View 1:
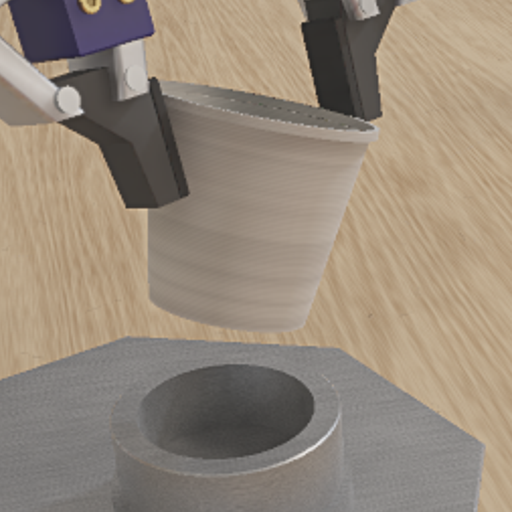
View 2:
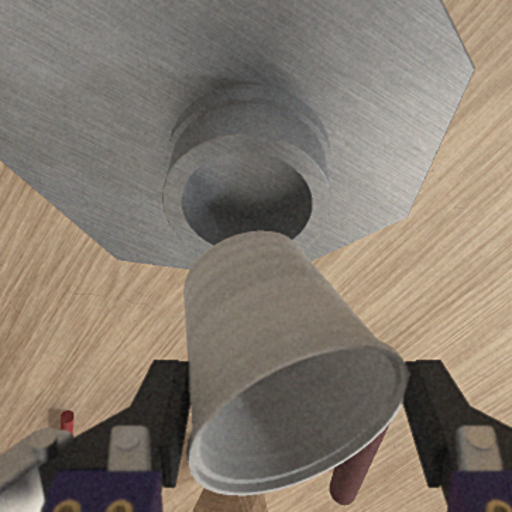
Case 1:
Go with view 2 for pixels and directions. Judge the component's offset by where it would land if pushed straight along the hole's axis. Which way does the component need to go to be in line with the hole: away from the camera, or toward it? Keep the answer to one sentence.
It needs to go toward the camera.
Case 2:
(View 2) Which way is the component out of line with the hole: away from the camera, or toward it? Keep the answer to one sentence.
It is out of line away from the camera.
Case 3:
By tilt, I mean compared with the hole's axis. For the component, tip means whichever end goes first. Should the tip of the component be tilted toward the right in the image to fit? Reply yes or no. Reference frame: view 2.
yes
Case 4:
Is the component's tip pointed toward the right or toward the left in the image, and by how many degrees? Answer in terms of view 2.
Toward the left, 19°
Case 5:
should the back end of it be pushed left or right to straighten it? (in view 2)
left
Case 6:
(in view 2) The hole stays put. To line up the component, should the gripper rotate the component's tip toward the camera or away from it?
Rotate the tip 2° toward the camera.
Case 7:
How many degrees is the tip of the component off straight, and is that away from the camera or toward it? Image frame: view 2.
2°, away from the camera
